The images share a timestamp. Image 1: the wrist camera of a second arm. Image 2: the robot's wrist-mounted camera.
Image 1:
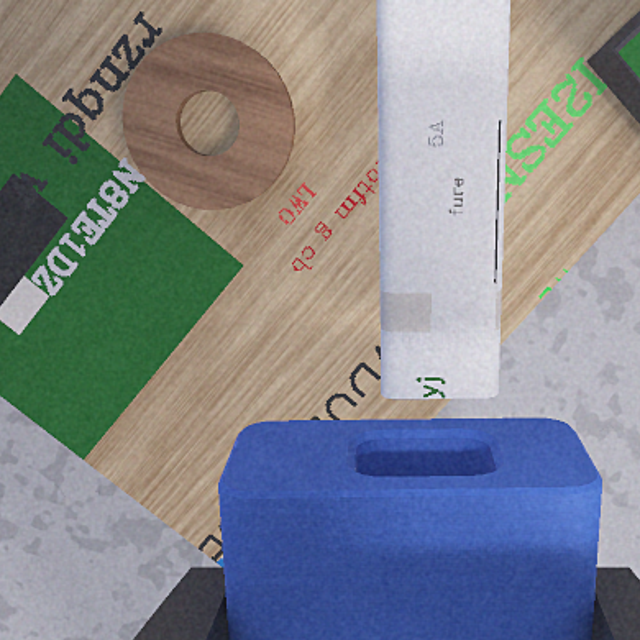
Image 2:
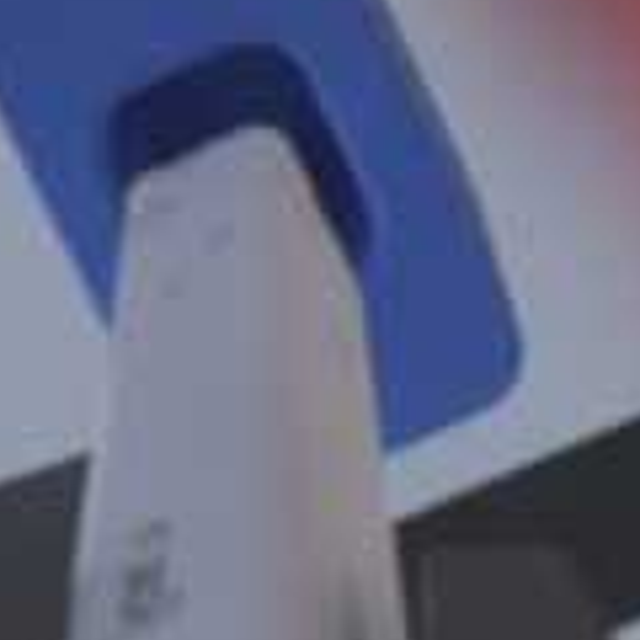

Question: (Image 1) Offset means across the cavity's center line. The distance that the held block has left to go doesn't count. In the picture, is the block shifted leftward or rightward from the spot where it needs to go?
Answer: It's shifted rightward.
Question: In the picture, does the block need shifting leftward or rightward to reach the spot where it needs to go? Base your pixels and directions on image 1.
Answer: It needs shifting leftward.
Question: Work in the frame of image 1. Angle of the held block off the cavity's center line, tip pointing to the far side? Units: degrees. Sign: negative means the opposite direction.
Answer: 0
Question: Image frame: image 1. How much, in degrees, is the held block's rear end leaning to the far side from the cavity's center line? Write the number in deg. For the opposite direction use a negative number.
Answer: 0
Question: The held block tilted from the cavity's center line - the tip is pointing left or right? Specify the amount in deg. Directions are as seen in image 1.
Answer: 0°
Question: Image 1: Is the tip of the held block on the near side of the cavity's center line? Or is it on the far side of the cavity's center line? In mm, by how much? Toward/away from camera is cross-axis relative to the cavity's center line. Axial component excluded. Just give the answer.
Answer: 0.4 mm to the near side
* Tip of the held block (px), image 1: (438, 385)
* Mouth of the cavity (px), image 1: (424, 451)
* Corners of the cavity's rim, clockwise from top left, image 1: (356, 432), (487, 430), (499, 472), (353, 474)
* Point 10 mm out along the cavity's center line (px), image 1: (424, 376)
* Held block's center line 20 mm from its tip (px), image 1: (439, 224)
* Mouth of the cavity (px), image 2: (240, 189)
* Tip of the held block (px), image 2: (245, 250)
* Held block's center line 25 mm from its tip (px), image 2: (245, 369)
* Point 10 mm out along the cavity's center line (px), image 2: (240, 228)
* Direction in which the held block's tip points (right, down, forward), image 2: [-0.03, -0.18, 0.98]
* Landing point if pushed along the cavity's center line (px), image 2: (245, 214)
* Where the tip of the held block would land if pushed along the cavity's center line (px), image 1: (437, 452)
